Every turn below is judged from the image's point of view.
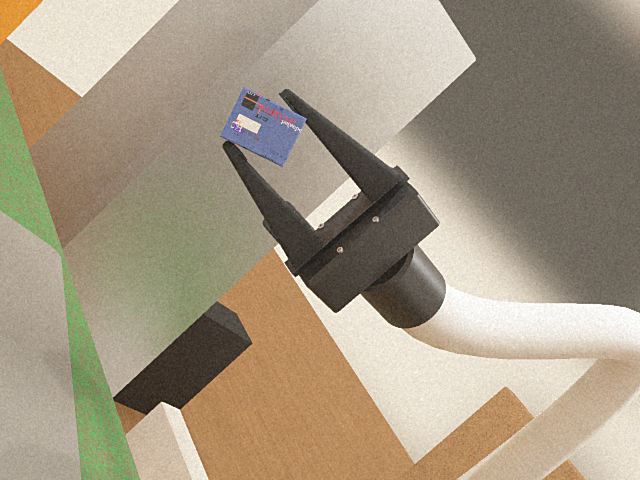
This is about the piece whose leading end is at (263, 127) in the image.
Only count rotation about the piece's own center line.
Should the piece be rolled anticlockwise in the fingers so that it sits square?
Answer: no
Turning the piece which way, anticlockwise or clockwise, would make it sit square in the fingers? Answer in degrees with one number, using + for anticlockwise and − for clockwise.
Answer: -23
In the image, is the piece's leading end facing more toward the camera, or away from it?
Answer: toward
